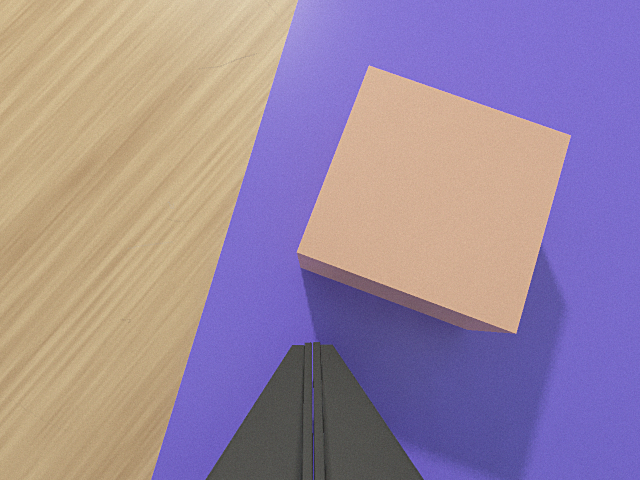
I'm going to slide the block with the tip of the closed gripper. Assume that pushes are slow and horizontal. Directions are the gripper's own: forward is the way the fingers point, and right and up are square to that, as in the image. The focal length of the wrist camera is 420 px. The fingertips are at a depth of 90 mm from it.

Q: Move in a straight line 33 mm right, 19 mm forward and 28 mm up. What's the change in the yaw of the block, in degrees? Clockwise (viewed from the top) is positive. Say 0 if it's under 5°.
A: -26
